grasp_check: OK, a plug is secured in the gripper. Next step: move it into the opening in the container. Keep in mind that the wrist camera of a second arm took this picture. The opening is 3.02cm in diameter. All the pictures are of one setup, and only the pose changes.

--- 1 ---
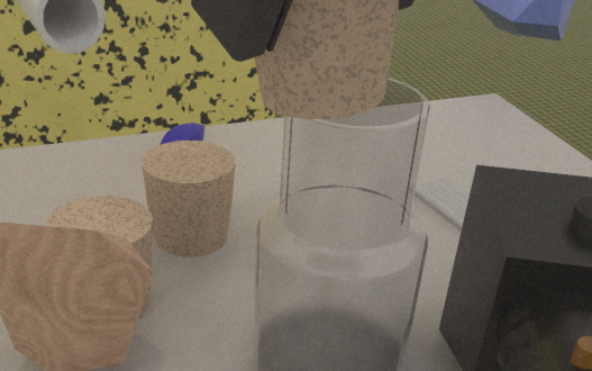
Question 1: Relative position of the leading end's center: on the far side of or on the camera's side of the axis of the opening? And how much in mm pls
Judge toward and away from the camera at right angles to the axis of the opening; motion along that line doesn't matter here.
Camera's side, 15 mm
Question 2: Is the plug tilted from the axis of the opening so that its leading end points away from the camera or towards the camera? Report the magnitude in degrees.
Towards, 1°
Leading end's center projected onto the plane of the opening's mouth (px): [320, 124]

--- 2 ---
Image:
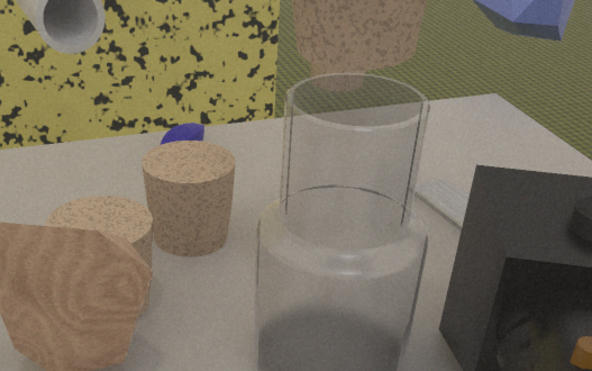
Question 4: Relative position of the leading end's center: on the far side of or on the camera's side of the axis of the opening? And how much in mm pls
Camera's side, 2 mm
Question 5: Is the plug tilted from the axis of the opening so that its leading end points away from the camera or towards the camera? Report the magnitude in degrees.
Away, 2°
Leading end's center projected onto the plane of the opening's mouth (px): [350, 100]

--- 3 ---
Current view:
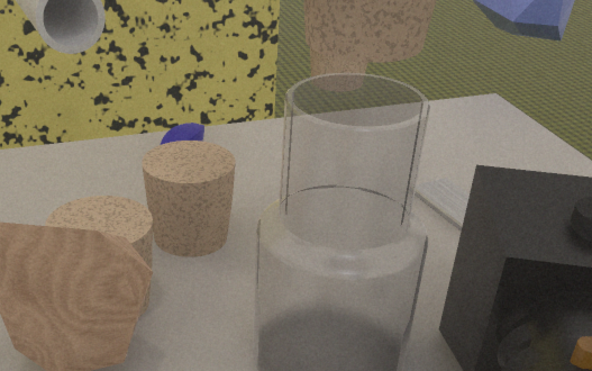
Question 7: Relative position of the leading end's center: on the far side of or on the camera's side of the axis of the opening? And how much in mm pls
0 mm
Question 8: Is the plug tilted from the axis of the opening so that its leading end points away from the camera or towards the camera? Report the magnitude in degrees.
0°
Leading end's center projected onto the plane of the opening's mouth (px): [357, 98]

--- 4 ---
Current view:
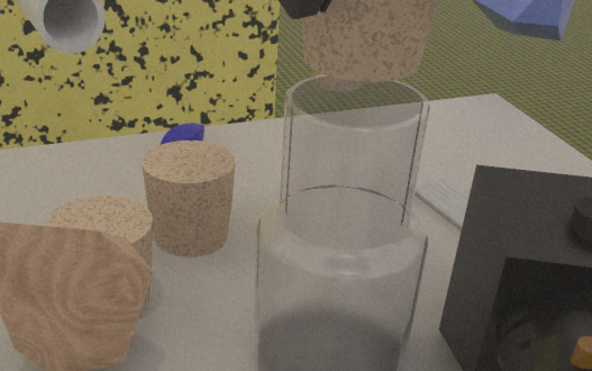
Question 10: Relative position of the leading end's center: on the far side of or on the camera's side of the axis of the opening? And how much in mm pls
0 mm
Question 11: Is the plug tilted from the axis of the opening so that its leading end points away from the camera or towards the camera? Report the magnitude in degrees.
0°
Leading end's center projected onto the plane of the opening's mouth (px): [357, 98]

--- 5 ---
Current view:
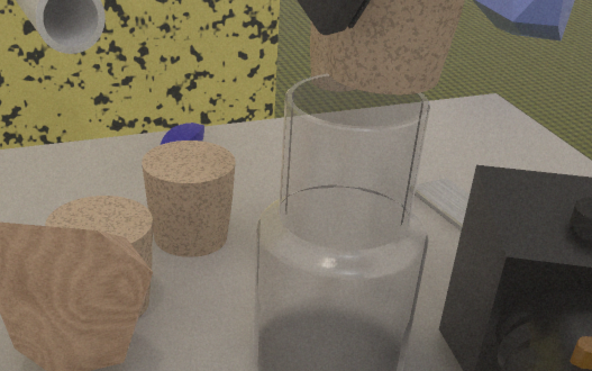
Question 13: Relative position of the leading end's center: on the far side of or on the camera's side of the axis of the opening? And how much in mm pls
Far side, 5 mm
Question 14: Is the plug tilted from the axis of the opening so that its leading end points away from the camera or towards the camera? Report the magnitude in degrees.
Towards, 1°
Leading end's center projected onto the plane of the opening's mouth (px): [379, 92]

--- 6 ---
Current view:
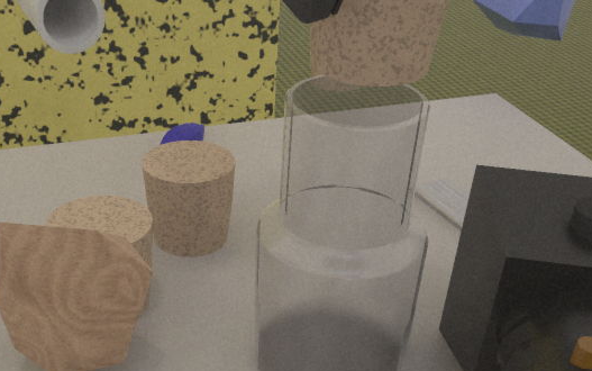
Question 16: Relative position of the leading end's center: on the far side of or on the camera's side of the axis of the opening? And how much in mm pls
Camera's side, 2 mm
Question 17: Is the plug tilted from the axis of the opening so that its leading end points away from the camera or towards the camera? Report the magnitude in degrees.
0°
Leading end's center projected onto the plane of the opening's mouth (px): [364, 102]

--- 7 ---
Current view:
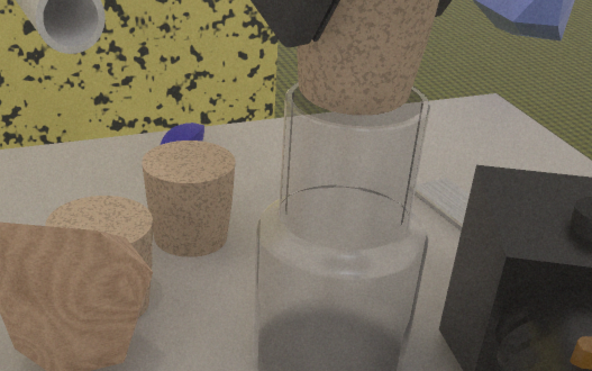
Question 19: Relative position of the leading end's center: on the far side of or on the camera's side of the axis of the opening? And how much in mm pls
Far side, 2 mm
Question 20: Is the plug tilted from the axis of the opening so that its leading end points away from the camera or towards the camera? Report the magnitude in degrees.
Away, 6°
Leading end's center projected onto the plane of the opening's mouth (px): [352, 95]

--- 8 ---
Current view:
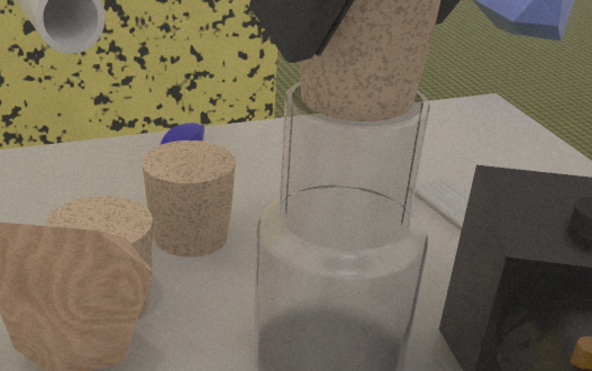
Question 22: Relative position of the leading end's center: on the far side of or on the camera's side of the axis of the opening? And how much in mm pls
0 mm
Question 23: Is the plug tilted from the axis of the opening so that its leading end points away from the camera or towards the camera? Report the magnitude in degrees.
0°
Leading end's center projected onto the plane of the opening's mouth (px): [356, 98]
